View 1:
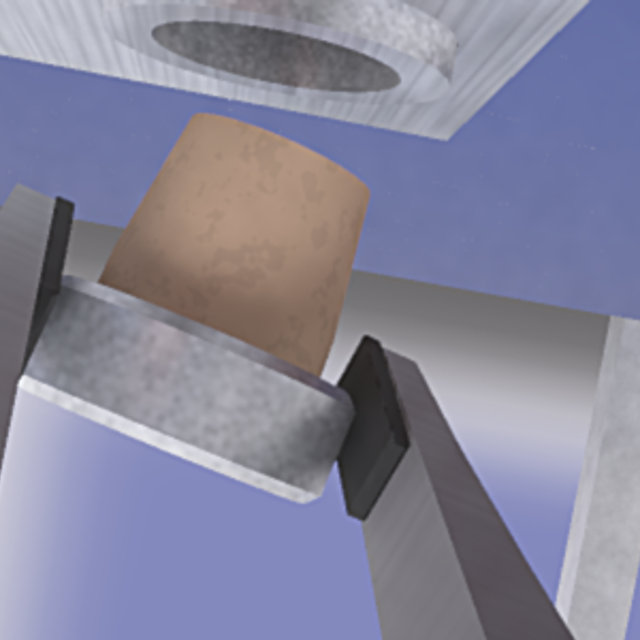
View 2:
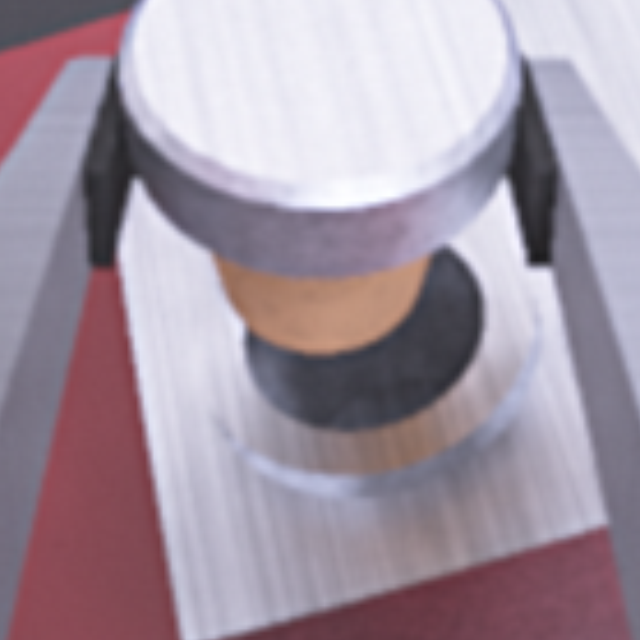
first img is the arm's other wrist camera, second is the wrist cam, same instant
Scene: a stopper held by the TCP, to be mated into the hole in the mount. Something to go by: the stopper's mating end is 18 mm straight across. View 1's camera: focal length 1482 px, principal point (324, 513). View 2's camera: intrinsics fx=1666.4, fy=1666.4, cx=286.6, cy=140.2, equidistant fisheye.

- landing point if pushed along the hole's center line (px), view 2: (340, 321)
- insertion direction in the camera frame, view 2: [0.24, 0.64, 0.73]
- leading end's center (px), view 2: (320, 269)
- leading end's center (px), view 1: (281, 157)
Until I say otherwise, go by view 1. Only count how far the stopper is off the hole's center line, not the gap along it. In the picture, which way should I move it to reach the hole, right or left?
left
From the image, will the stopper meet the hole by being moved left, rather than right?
Yes
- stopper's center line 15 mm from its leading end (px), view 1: (205, 341)
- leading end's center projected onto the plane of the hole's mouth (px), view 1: (297, 65)
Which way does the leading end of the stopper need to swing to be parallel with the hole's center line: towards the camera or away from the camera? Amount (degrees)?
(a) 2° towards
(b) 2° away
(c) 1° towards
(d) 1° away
a
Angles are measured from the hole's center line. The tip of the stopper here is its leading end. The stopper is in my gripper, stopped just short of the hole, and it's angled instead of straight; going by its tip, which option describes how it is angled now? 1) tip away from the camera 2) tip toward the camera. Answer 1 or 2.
1
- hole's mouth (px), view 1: (276, 59)
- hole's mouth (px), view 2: (363, 324)
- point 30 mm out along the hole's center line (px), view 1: (209, 456)
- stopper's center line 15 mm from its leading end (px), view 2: (320, 131)
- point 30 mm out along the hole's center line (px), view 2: (263, 54)
